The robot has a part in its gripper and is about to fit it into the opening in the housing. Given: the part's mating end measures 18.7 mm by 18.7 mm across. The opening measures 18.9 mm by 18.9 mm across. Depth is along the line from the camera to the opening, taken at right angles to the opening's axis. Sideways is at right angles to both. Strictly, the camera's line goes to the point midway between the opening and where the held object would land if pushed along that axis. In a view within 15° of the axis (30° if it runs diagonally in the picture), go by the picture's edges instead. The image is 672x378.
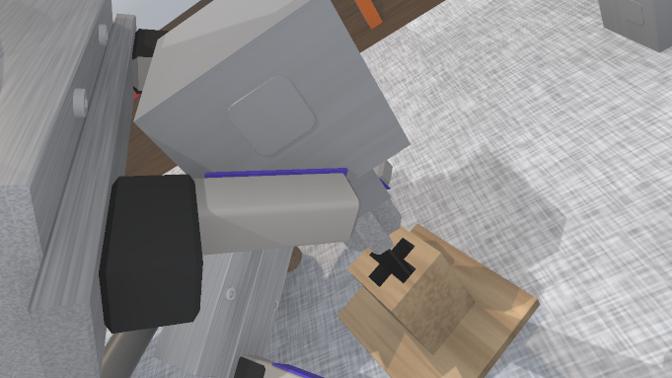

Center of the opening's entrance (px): [391, 261]
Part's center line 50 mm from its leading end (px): [293, 120]
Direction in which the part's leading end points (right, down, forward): [0.51, 0.69, 0.51]
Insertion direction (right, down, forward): [0.53, 0.67, 0.52]
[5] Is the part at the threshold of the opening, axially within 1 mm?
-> No
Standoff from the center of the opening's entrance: 22.6 mm
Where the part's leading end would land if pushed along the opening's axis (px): [407, 270]
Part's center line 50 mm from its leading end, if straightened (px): [288, 125]
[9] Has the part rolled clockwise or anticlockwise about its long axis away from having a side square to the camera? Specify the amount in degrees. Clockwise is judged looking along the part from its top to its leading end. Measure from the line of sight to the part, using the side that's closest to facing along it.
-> Clockwise, 6°
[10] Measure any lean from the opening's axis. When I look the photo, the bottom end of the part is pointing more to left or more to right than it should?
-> left
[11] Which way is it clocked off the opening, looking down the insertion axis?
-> Clockwise
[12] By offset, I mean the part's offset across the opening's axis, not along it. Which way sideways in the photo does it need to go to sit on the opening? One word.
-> left
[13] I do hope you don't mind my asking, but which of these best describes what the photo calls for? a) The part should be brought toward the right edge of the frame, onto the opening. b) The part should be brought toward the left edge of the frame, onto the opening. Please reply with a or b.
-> b
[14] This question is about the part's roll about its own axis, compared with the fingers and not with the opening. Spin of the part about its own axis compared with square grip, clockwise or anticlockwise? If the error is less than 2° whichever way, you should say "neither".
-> neither
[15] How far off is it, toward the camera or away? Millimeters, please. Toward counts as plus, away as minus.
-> +7.0 mm
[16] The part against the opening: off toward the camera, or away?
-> toward the camera
